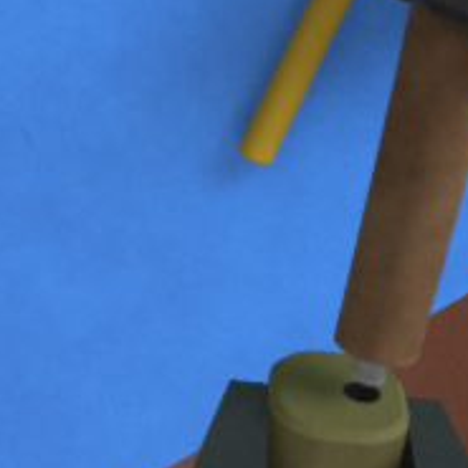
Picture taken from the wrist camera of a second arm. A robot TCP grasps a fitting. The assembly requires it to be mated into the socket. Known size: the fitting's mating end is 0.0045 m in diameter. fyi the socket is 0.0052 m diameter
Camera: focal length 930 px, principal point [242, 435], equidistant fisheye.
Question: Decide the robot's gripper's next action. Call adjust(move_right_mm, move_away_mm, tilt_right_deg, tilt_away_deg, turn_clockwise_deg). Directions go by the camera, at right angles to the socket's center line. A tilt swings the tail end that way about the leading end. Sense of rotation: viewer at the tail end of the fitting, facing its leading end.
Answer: adjust(-0.4, 1.4, -3, -5, 0)
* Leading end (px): [367, 377]
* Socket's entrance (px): [361, 392]
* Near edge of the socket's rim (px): [359, 402]
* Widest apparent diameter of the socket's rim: 38 px
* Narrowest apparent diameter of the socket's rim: 20 px
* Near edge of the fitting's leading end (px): [366, 385]
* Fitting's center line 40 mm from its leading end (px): [442, 83]
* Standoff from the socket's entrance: 3.3 mm
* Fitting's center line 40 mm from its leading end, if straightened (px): [424, 84]
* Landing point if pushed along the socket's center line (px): [363, 398]
